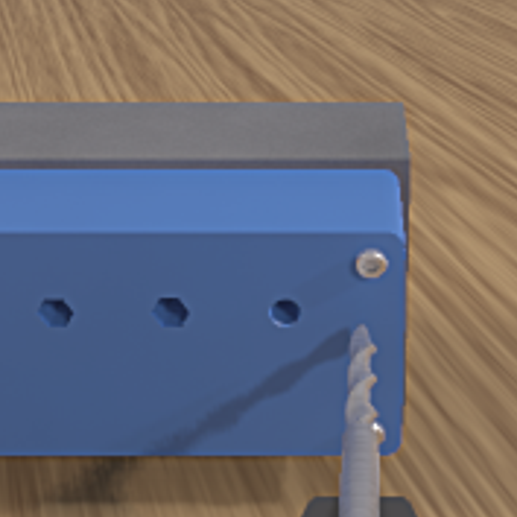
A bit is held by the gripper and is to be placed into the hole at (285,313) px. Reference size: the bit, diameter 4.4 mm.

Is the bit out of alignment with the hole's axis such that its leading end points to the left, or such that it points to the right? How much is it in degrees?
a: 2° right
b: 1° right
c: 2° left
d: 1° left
a
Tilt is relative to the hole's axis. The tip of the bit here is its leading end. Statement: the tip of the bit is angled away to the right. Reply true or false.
true
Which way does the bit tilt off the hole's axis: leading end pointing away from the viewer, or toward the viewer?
Away
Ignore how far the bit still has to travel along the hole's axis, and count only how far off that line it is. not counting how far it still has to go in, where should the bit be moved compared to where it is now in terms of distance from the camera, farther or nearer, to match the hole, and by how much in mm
nearer, 1.4 mm
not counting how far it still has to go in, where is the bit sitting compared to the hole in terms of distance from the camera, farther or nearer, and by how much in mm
farther, 1.4 mm
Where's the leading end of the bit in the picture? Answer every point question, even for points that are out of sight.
[363, 337]
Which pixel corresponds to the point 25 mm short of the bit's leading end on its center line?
[361, 407]
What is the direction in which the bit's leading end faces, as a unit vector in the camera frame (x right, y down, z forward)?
[0.01, -0.08, 1.00]
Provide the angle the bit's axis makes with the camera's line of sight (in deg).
21°
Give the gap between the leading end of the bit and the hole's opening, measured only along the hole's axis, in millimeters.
3.4 mm
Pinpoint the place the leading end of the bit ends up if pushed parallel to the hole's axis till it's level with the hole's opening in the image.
[363, 324]
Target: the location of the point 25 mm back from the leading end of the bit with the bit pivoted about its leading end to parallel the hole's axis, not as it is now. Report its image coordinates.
[364, 451]
